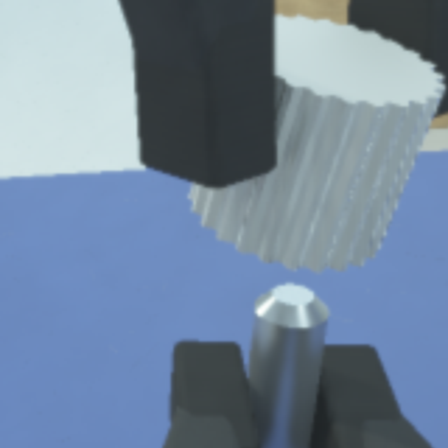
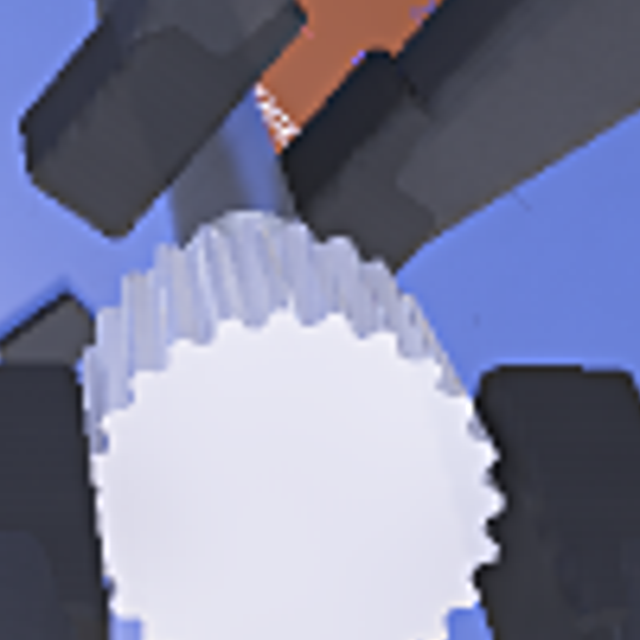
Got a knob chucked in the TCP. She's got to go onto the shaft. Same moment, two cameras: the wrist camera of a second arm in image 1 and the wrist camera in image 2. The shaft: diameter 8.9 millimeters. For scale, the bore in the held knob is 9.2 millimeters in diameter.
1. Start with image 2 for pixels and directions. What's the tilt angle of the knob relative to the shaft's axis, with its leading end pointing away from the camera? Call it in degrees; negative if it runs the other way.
11
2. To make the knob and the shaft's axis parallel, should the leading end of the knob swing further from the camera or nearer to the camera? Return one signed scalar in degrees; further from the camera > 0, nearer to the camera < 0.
-11
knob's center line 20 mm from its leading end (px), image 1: (335, 61)
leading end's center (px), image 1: (284, 215)
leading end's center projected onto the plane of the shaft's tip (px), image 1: (276, 283)
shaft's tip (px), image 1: (293, 294)
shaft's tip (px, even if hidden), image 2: (249, 282)
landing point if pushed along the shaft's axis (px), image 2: (241, 323)
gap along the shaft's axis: 9.4 mm
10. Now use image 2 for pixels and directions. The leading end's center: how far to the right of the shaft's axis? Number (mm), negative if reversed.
-1.3
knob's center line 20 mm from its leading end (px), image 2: (288, 506)
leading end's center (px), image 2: (258, 391)
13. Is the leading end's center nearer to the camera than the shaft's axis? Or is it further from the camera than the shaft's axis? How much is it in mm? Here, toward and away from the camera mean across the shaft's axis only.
further, 2.9 mm
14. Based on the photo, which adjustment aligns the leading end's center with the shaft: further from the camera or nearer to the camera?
nearer
